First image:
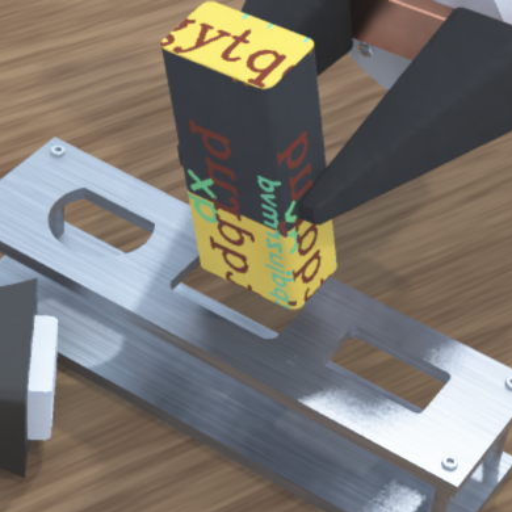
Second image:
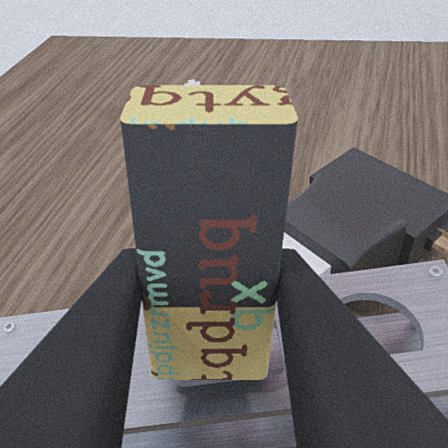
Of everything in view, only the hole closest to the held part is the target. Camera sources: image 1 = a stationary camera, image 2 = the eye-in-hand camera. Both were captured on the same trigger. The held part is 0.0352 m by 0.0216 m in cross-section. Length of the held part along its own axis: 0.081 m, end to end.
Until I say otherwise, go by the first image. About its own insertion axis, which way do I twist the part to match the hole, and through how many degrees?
Counterclockwise, through 3 degrees.
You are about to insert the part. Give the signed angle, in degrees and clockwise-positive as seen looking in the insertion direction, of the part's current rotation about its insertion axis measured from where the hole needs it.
+3°
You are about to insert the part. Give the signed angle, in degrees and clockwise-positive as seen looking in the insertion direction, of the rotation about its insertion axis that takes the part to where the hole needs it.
-3°
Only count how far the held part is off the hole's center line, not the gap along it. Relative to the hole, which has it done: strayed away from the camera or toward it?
away
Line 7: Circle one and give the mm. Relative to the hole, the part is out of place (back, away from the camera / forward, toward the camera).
Back, away from the camera, 2.3 mm
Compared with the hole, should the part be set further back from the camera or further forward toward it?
Further forward
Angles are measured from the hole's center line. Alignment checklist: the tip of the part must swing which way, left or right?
left
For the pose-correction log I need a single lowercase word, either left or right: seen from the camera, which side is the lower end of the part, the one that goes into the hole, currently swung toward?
right
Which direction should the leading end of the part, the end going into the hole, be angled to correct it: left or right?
left
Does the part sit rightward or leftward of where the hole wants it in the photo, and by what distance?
Rightward, 7.2 mm
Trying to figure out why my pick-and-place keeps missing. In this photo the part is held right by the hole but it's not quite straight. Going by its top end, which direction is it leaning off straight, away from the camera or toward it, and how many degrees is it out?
Toward the camera, 4°
